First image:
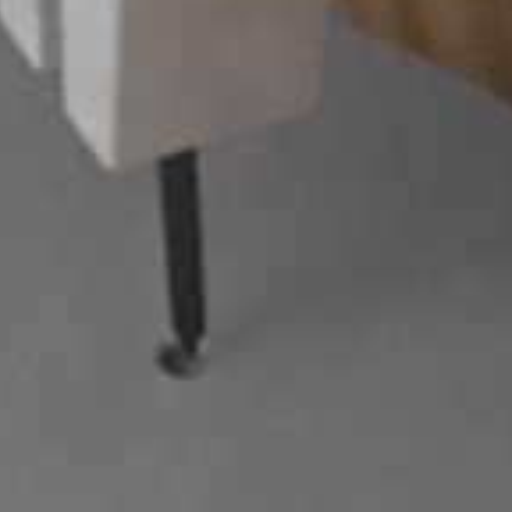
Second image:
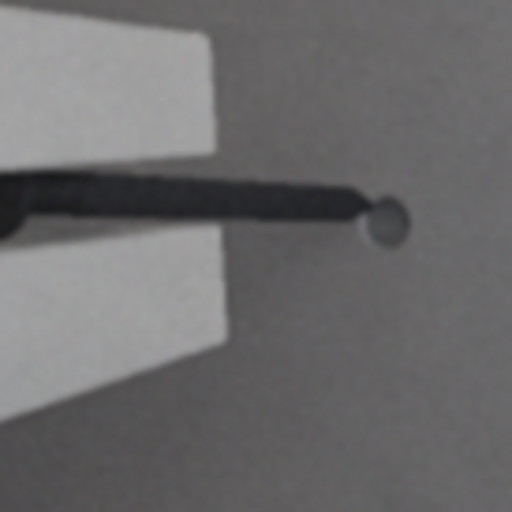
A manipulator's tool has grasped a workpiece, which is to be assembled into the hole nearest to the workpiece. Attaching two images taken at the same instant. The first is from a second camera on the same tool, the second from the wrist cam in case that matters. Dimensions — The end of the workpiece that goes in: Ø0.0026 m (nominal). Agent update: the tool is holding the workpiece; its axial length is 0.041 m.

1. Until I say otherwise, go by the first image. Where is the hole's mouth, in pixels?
[184, 357]
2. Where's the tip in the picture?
[191, 357]
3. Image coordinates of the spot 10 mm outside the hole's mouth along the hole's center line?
[185, 256]
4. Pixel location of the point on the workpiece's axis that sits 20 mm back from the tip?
[178, 173]
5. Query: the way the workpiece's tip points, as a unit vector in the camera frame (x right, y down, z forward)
[0.06, 0.75, 0.66]
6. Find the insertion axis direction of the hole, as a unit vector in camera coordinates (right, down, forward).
[0.00, 0.84, 0.55]
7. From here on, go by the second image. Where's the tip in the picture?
[373, 205]
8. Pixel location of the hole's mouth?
[384, 223]
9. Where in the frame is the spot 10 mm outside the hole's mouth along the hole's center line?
[295, 237]
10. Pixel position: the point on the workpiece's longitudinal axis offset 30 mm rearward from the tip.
[104, 195]
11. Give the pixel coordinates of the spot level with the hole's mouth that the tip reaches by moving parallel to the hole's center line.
[384, 204]
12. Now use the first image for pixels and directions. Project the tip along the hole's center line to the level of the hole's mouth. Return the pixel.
[191, 370]
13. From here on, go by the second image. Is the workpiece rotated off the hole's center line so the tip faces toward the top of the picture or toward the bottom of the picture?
Down
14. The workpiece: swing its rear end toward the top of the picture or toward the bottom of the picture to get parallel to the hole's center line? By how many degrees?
Down, 5 deg
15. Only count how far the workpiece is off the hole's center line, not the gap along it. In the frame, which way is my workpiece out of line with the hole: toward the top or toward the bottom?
top
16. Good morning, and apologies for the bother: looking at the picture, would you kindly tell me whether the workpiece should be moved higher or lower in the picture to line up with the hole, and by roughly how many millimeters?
Lower, by 1 mm
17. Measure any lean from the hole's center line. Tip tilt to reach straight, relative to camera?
7° toward the camera.
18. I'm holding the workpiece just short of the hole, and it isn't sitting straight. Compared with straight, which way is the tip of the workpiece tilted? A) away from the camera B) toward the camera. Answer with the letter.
A
